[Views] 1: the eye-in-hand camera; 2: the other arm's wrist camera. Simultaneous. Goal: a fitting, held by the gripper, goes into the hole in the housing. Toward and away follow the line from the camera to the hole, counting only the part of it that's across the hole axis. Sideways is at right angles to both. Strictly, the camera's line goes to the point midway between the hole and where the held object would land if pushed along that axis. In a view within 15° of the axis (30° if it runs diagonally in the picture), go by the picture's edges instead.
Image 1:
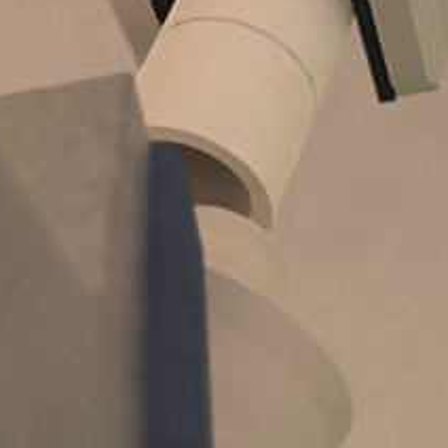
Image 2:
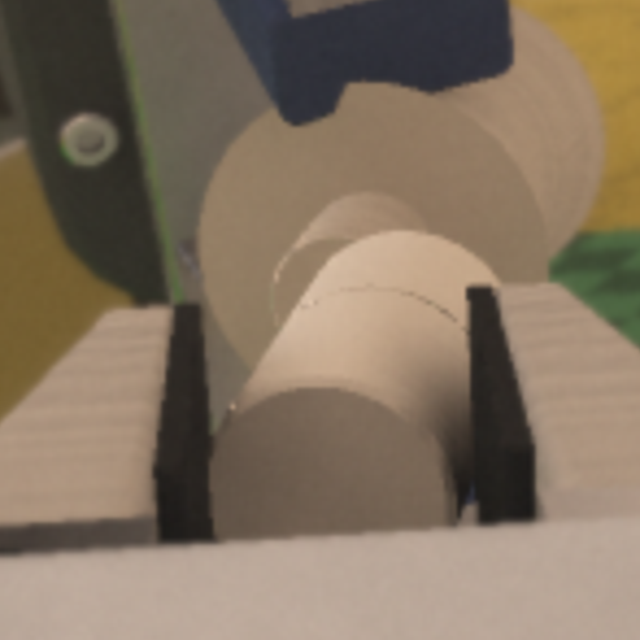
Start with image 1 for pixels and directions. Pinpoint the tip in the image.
(223, 249)
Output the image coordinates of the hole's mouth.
(182, 194)
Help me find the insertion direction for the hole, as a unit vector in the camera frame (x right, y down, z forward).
[0.33, -0.78, 0.54]
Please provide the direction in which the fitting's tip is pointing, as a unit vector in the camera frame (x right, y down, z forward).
[0.36, -0.77, 0.52]
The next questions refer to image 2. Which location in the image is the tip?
(339, 303)
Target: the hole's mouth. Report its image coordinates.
(408, 337)
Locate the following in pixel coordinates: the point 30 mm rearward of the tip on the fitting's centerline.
(434, 169)
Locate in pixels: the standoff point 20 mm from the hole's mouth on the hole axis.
(459, 235)
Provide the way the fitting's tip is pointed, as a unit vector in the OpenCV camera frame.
[-0.19, 0.36, -0.91]
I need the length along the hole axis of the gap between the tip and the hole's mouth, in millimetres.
4.9 mm
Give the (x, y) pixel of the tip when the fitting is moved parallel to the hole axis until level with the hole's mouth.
(323, 330)
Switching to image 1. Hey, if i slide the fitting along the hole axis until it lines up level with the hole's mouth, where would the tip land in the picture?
(247, 191)
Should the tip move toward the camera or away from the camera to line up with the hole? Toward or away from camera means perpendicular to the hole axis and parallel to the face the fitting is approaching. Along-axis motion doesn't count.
away
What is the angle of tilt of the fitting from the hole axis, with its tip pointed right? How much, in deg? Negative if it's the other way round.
+1
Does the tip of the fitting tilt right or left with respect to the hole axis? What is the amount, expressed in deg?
right, 1°
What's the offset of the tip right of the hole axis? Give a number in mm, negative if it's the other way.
+3.8
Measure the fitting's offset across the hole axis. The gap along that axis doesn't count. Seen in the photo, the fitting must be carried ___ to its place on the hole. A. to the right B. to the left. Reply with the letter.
B
